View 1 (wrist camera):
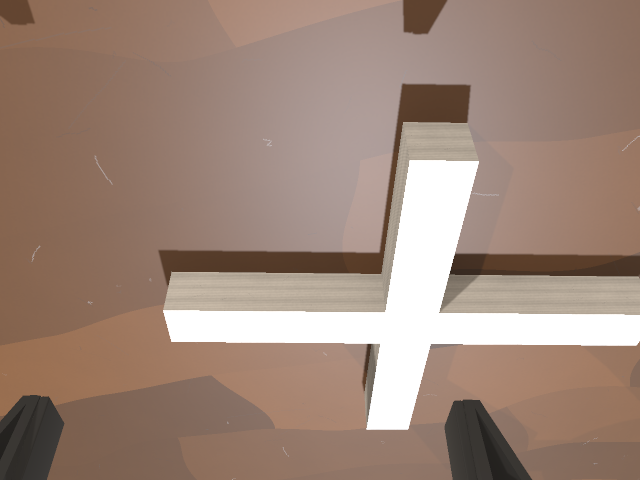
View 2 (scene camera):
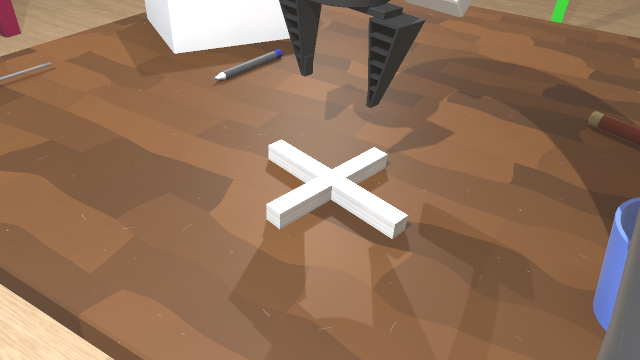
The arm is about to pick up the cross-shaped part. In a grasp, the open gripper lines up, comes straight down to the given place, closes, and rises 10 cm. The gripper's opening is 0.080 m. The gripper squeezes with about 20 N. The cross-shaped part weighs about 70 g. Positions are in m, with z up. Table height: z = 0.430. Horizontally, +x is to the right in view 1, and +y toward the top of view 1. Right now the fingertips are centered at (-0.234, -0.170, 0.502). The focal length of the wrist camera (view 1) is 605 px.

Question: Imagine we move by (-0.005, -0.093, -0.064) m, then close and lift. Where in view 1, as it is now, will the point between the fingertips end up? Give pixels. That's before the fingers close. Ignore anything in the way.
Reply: (271, 378)

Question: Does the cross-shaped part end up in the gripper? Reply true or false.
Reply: false

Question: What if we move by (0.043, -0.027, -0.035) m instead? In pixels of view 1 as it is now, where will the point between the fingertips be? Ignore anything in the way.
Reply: (427, 342)
